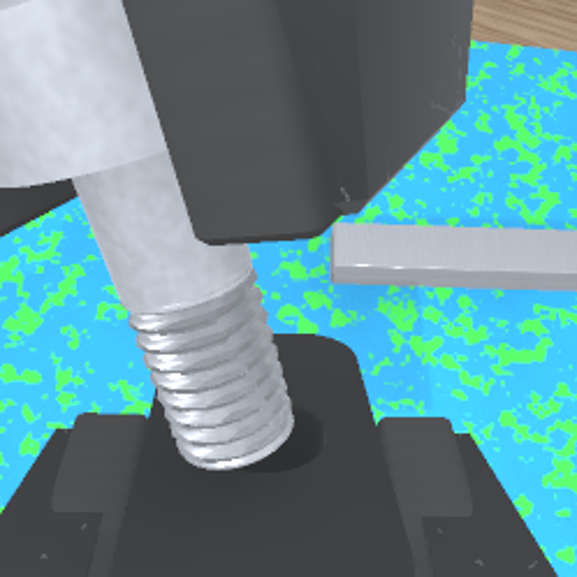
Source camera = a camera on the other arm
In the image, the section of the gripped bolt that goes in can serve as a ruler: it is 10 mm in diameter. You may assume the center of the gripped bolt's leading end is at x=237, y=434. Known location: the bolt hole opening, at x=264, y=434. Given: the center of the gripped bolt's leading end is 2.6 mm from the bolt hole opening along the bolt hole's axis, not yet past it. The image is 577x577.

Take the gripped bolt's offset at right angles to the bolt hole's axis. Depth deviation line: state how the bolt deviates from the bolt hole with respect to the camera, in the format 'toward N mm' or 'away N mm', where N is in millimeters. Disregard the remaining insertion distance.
toward 3.7 mm
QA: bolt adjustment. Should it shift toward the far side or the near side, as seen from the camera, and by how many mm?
Far side, 3.7 mm
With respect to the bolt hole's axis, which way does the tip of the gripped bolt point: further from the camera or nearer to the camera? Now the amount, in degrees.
0 degrees
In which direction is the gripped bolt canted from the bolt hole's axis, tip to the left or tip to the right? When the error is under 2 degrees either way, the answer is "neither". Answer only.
Right
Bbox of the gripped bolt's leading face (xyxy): [181, 400, 294, 471]
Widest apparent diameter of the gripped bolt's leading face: 117 px
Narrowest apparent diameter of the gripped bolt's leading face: 64 px
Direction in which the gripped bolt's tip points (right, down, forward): [0.24, 0.81, 0.54]
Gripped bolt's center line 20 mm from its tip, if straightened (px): x=232, y=181
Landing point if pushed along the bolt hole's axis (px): x=238, y=459
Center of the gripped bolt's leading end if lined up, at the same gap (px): x=264, y=409
